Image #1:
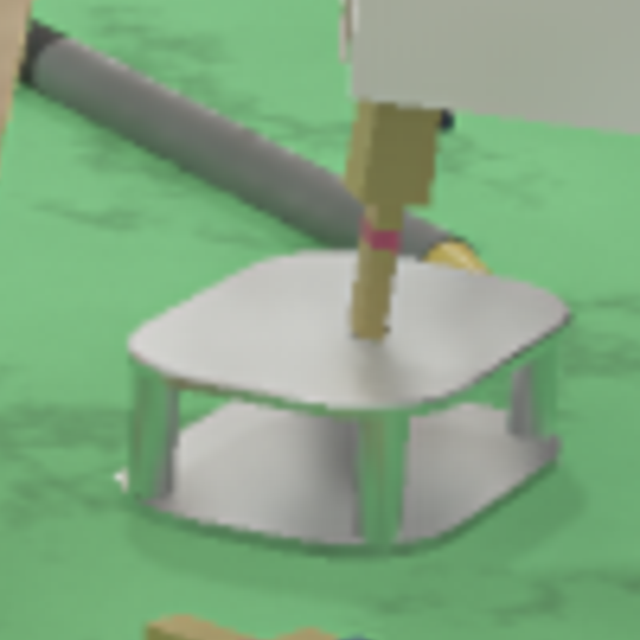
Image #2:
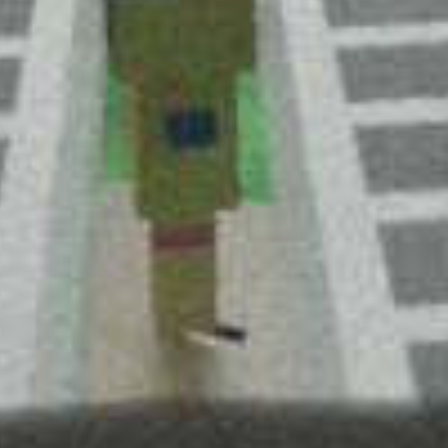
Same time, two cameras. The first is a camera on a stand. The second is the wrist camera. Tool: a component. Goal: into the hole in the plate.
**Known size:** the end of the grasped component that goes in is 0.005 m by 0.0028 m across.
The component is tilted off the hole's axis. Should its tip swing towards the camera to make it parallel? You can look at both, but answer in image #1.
No

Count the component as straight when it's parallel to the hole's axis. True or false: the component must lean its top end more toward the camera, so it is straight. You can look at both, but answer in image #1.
True

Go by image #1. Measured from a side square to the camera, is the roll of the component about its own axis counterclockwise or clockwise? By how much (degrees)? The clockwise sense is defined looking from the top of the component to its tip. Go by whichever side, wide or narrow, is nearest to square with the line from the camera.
Hard to tell from this view: probably between 5° counterclockwise and 64° counterclockwise. I'd look again from closer, or from another side.

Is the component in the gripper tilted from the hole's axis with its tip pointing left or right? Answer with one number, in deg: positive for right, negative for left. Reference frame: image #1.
-4

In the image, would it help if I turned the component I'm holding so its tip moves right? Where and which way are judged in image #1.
Yes

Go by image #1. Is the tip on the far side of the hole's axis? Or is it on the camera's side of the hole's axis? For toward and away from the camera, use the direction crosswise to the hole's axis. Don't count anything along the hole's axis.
Camera's side

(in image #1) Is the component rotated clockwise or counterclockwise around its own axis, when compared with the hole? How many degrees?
Can't tell exactly from this view: somewhere between 32° counterclockwise and 61° counterclockwise. I'd look again from closer, or from another side.
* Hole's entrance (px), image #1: (371, 332)
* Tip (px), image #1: (366, 333)
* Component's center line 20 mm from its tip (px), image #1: (394, 142)
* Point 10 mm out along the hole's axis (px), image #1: (377, 237)
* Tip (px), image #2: (184, 325)
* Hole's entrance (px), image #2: (213, 334)
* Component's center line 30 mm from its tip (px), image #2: (178, 16)
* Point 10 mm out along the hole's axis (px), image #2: (209, 235)
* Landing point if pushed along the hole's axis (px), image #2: (184, 330)
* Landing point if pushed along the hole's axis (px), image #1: (365, 338)
